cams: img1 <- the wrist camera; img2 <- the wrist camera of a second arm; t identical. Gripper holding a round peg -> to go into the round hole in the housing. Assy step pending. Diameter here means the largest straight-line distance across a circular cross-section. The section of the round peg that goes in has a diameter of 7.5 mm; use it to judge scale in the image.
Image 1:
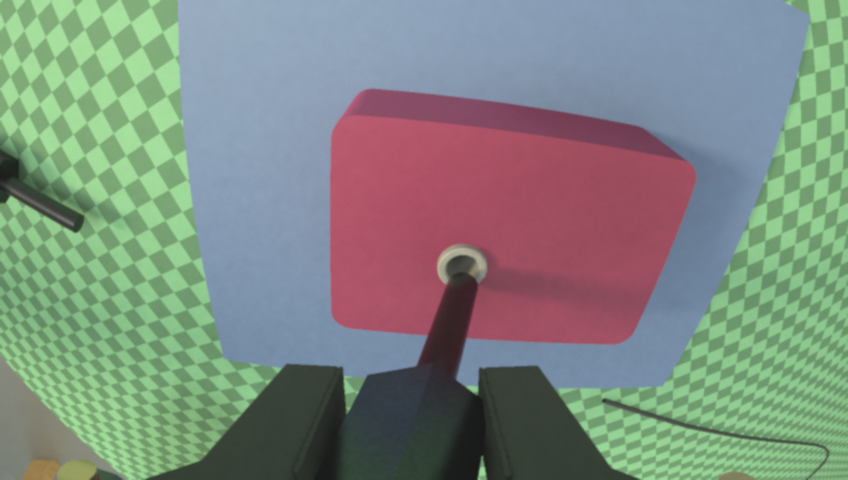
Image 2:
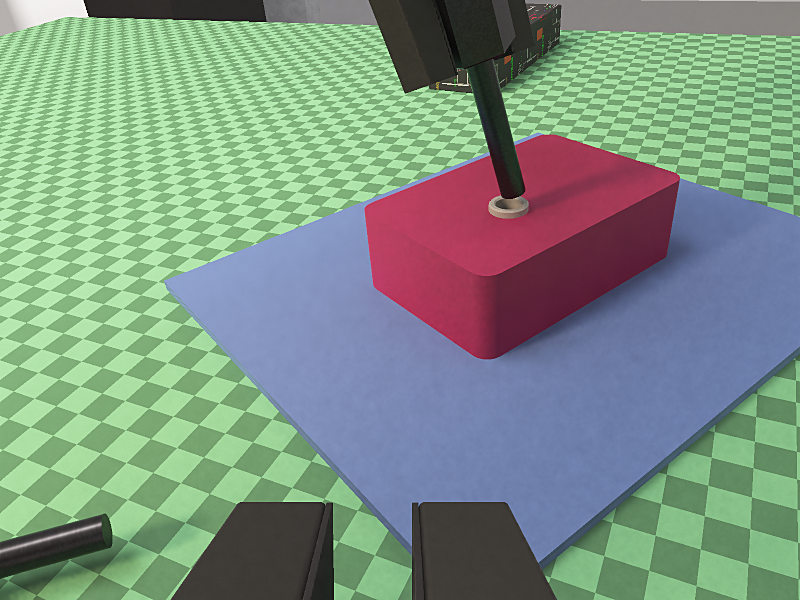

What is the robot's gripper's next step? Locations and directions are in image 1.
Tilt the round peg's tail end 11° to the right and 10° further from the camera, pivoting on its tip. Move the round peg 2 mm nearer to the camera. Then guide it straight in.
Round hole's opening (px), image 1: (462, 270)
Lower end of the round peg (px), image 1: (462, 286)
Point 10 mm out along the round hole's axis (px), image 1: (465, 295)
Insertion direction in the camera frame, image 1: [0.00, -0.50, 0.86]
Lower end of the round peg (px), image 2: (513, 192)
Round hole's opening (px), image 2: (508, 202)
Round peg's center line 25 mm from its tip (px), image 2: (493, 116)
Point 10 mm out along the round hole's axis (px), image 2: (509, 172)
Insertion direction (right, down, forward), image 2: [0.08, 0.82, 0.56]
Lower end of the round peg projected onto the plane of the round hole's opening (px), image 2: (513, 204)
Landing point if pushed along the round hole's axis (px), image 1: (461, 276)
